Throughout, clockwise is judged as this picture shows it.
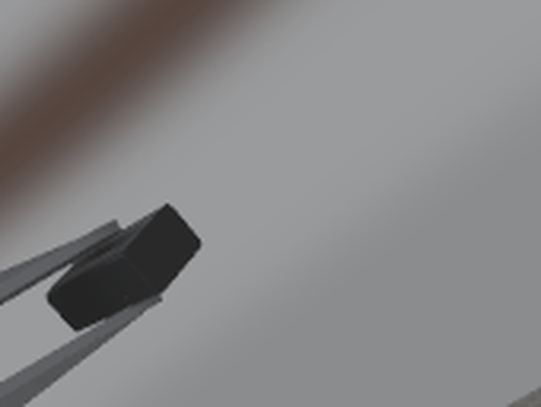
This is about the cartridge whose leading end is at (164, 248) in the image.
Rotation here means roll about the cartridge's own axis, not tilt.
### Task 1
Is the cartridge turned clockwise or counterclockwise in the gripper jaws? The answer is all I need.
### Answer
Counterclockwise

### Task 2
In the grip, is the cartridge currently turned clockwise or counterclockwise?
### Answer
Counterclockwise
